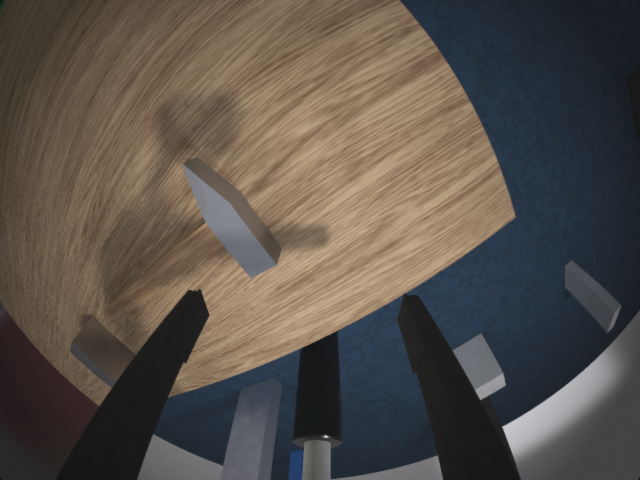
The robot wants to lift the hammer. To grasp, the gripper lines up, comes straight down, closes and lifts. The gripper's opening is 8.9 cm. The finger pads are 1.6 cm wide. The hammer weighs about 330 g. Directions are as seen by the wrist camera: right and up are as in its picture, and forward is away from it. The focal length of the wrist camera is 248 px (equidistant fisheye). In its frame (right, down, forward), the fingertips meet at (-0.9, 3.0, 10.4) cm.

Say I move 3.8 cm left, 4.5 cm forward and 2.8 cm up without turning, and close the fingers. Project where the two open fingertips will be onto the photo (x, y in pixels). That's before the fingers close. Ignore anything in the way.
(184, 242) and (316, 243)

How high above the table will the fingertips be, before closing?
2.7 cm

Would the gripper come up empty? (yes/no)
yes
